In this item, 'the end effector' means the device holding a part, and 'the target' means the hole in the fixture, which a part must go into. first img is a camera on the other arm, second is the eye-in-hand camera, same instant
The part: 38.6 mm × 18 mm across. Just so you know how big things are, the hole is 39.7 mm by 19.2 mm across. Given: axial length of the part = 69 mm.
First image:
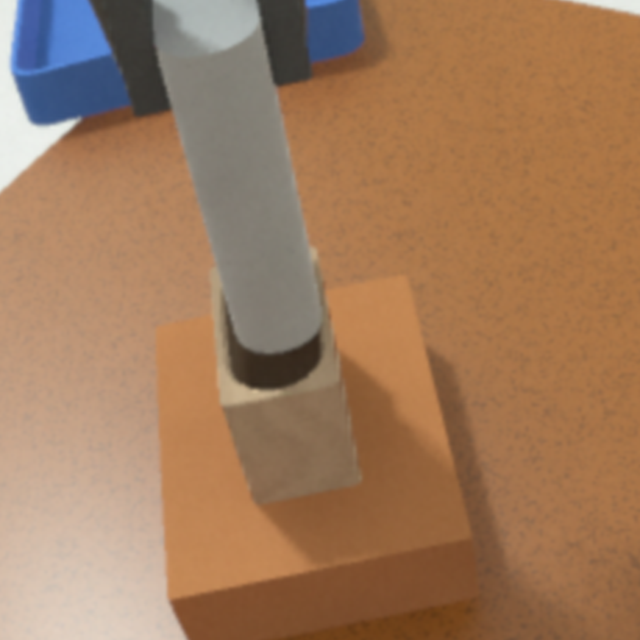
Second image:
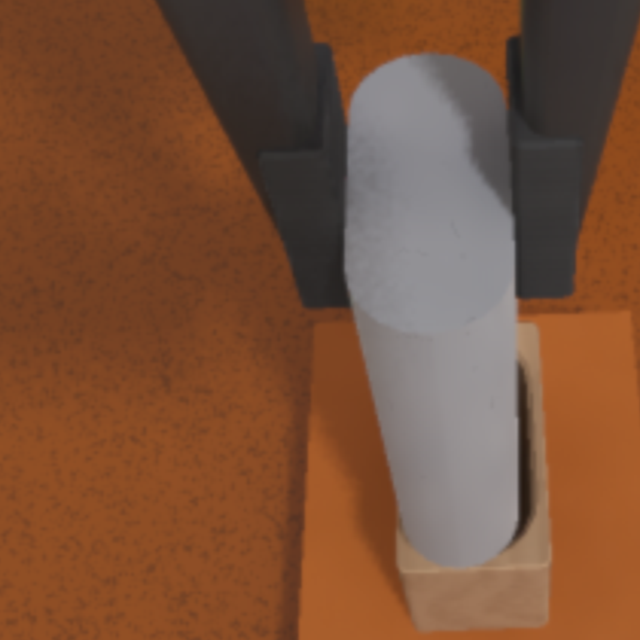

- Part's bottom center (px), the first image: (273, 289)
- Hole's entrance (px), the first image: (270, 320)
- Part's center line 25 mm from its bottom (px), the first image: (250, 195)
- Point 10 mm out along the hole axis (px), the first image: (261, 285)
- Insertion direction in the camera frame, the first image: [0.07, 0.59, 0.81]
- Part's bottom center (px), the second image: (458, 452)
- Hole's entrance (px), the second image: (471, 439)
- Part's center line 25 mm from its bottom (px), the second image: (450, 376)
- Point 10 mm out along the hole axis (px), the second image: (468, 411)
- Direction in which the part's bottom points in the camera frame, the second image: [0.01, 0.51, 0.86]
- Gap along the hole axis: 4.6 mm
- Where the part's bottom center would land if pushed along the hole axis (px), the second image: (460, 464)
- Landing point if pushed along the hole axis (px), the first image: (277, 305)
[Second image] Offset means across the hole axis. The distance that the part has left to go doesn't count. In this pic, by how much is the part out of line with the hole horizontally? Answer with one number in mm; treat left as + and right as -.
+2.2 mm
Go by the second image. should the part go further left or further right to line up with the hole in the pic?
further right
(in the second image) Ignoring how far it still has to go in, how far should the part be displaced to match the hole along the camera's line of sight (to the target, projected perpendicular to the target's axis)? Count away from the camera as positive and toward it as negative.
+4.2 mm
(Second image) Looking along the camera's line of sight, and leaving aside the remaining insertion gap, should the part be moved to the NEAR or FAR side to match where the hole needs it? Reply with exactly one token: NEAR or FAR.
FAR
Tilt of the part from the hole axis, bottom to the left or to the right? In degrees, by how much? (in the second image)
0.0 degrees
